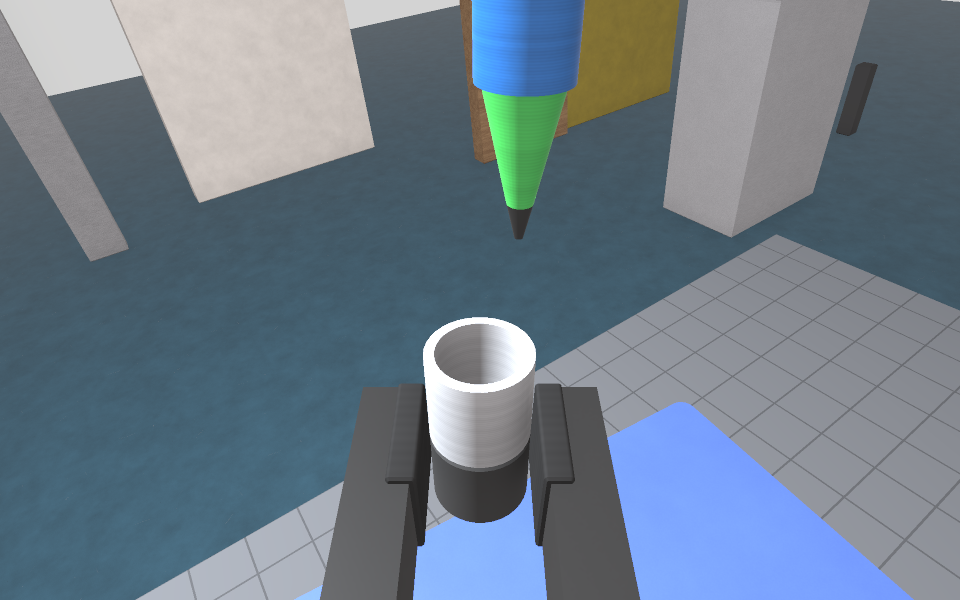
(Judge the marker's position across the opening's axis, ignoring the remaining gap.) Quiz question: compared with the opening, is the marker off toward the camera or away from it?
Away from it
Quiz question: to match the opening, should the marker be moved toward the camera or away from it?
Toward it
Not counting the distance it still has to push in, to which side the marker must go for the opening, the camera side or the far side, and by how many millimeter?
To the camera side, 10 mm.
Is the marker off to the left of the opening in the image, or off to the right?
It's off to the right.
